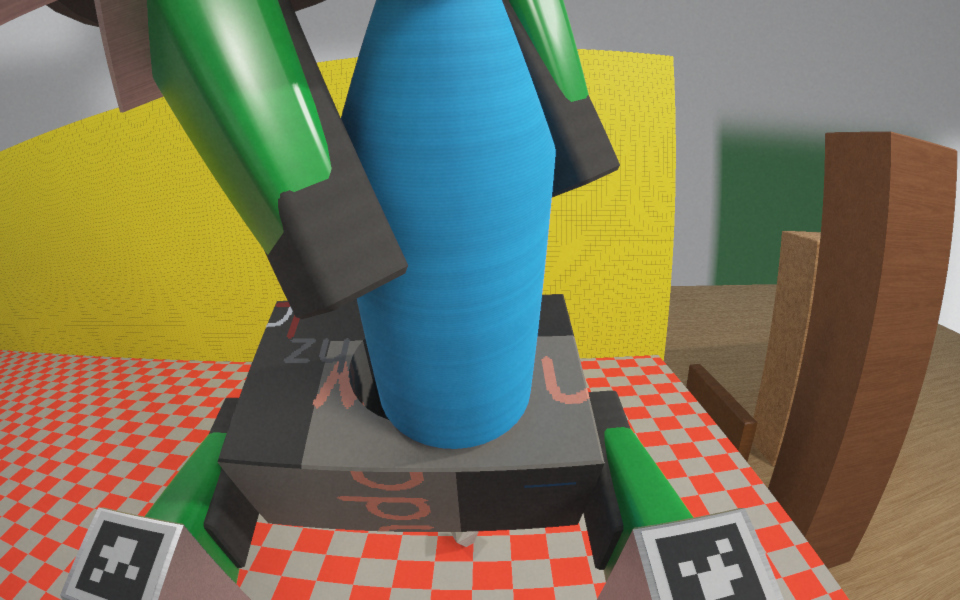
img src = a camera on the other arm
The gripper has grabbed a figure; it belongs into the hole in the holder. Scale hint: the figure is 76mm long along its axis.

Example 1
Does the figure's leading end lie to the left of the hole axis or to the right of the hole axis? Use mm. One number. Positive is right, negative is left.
5
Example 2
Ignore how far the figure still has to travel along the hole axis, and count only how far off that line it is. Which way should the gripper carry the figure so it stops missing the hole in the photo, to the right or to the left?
It should carry it to the left.
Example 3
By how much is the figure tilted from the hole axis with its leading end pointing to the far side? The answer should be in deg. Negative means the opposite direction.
0
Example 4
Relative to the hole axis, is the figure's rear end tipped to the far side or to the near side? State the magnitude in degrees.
0 degrees
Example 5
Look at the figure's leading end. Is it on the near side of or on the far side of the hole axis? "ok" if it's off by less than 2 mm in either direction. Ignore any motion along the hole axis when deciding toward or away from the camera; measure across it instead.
near side
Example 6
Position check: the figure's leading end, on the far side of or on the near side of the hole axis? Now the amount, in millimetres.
6 mm to the near side
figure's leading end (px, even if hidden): (454,386)
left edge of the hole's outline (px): (349,370)
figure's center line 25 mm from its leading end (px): (447,255)
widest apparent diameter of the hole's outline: 144 px
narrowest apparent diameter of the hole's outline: 107 px
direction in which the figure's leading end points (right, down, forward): [0.00, 0.76, 0.65]
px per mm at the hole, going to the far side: 4.4
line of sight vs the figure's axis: 39 degrees
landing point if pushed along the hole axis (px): (455,390)
